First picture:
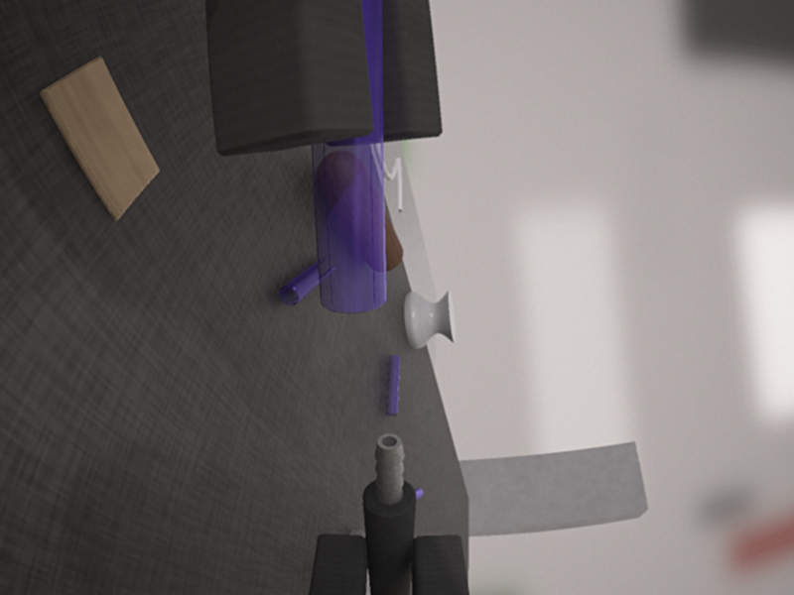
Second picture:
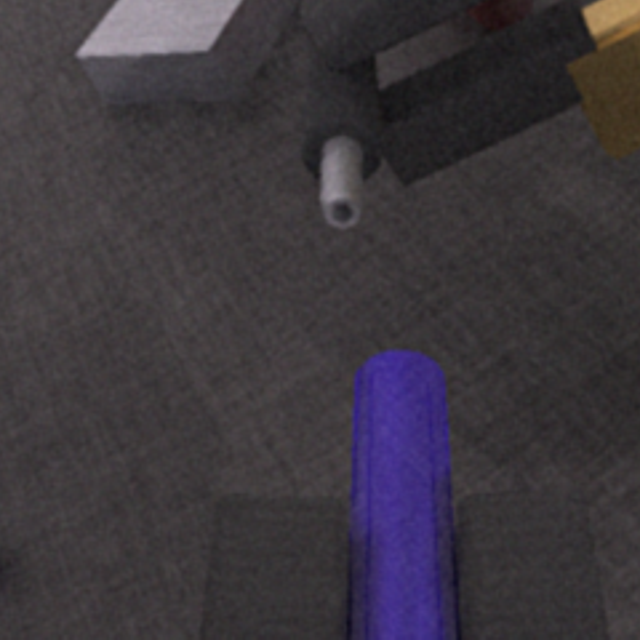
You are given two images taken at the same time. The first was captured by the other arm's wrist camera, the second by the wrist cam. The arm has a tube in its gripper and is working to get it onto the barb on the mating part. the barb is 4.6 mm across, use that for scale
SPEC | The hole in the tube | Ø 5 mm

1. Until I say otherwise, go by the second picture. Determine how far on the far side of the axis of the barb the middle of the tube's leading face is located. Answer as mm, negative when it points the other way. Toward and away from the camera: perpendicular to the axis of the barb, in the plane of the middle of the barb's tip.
2.2
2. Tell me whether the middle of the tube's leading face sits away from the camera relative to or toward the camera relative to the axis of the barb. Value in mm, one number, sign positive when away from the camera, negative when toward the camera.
2.2
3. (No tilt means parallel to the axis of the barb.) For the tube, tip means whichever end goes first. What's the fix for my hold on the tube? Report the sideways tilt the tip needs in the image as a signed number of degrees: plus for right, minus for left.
-2°
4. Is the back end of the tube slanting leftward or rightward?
It slants leftward.
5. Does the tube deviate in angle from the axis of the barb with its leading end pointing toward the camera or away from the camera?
toward
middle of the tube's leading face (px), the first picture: [353, 301]
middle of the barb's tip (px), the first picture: [389, 441]
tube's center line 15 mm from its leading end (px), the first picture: [348, 169]
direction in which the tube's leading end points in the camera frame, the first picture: [0.01, 0.93, 0.36]
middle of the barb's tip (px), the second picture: [342, 213]
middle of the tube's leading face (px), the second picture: [399, 380]
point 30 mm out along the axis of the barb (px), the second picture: [343, 404]
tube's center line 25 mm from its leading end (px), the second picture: [403, 614]
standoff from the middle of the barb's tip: 24.5 mm
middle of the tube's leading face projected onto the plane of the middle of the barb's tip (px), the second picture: [388, 229]
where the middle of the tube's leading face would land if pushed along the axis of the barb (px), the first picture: [360, 455]
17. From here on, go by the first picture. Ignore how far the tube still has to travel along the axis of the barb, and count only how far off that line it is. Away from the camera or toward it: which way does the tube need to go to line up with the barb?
away
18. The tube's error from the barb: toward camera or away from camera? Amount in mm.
Toward camera, 2.8 mm.
